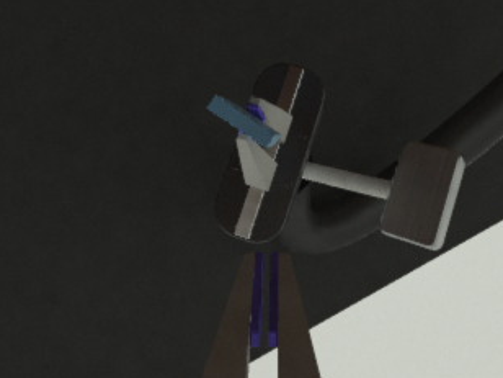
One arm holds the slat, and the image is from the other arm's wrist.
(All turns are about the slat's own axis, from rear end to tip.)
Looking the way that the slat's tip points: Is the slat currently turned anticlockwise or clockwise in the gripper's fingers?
Anticlockwise

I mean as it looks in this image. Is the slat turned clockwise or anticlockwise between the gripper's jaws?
Clockwise

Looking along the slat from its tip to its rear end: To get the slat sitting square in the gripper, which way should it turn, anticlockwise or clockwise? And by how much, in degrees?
16 degrees anticlockwise

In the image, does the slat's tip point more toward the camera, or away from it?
Toward
